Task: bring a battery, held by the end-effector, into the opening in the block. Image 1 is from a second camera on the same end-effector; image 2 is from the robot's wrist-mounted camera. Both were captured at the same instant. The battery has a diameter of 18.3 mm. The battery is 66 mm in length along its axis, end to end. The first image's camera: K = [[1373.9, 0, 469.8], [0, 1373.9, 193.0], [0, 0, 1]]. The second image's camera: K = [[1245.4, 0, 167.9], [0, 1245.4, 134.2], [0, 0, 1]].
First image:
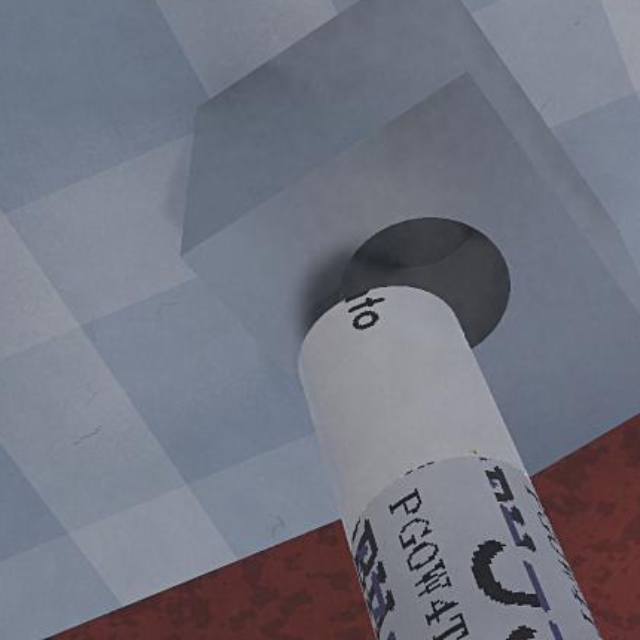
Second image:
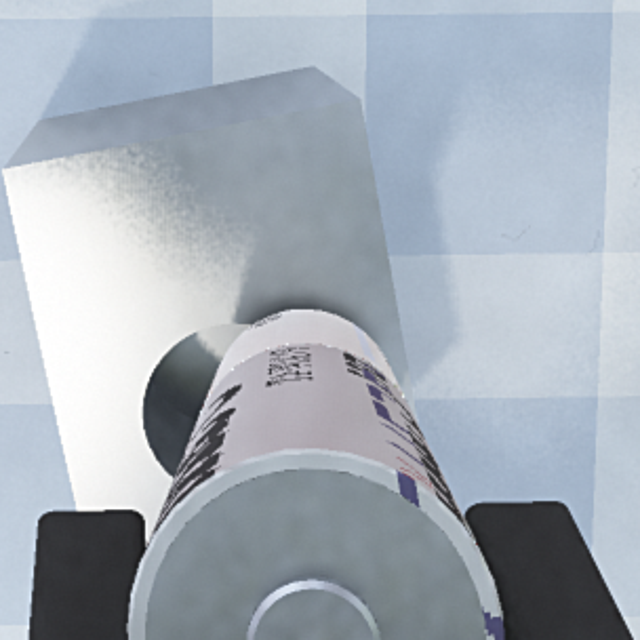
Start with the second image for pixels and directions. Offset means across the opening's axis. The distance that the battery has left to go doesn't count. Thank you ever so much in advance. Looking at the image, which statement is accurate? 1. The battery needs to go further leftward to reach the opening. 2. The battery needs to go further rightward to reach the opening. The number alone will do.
1

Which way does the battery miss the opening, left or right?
right

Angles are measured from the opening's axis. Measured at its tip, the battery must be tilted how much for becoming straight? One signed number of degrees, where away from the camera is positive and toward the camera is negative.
-11°

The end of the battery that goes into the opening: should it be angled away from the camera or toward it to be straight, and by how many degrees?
Toward the camera, 11°

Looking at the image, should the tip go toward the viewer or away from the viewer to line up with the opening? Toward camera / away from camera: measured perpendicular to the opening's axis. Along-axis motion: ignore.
Away

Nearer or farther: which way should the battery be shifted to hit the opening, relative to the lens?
Farther

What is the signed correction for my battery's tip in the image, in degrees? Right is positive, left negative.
-4°
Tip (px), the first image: [380, 350]
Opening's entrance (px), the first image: [425, 292]
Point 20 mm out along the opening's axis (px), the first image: [446, 400]
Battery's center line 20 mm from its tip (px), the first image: [428, 481]
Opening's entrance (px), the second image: [234, 412]
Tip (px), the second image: [304, 400]
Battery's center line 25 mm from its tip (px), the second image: [306, 455]
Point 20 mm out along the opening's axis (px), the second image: [247, 495]
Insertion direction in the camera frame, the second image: [-0.01, -0.14, 0.99]
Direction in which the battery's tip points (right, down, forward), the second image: [0.10, 0.03, 0.99]
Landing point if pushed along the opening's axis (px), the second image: [300, 388]
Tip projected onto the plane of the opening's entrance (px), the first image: [377, 333]

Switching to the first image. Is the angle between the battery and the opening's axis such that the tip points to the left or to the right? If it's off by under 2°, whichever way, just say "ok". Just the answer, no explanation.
Left

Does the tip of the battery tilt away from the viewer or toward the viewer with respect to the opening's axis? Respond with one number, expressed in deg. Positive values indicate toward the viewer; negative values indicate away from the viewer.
+8

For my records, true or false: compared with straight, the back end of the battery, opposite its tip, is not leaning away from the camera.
False
